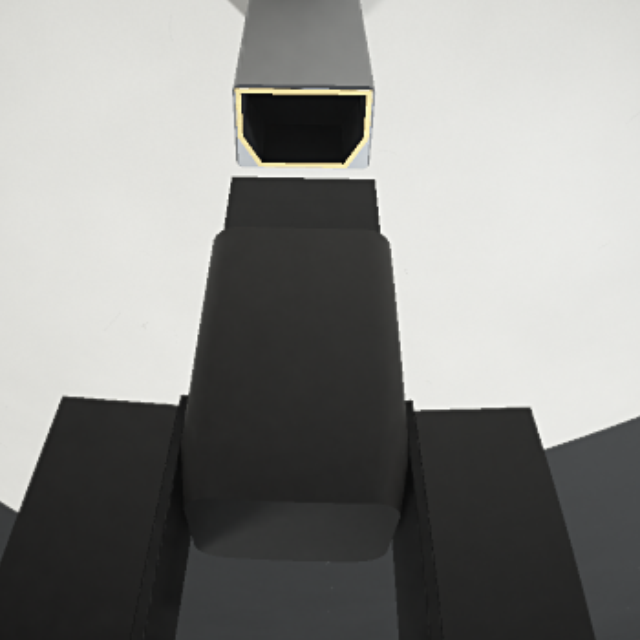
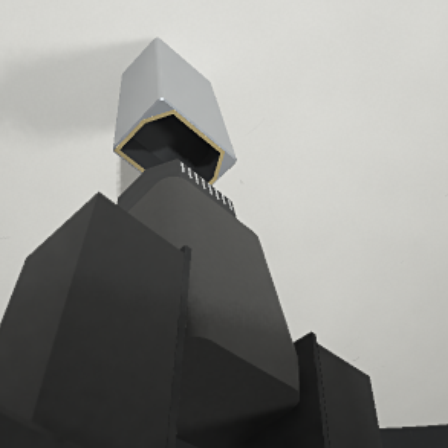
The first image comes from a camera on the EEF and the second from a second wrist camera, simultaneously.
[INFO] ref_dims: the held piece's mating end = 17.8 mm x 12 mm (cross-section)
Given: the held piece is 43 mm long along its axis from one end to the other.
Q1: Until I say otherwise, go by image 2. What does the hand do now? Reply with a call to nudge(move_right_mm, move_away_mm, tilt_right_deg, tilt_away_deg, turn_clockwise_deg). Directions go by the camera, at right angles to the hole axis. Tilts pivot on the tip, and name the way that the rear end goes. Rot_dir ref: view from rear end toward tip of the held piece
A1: nudge(0.0, 0.0, 0, 0, 0)
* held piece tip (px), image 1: (302, 213)
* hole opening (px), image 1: (303, 129)
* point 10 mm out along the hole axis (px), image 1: (302, 170)
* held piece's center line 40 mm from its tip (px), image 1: (292, 502)
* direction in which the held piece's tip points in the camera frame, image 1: [0.07, -0.63, 0.78]
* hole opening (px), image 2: (175, 155)
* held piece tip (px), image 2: (180, 203)
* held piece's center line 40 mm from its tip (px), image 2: (204, 379)
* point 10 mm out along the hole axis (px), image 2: (178, 179)
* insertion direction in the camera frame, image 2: [-0.06, -0.34, 0.94]
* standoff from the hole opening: 19.1 mm
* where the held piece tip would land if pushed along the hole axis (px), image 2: (175, 155)
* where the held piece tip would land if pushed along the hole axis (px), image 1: (303, 129)
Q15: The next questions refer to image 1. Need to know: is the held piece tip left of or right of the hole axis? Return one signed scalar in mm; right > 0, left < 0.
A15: 0.1
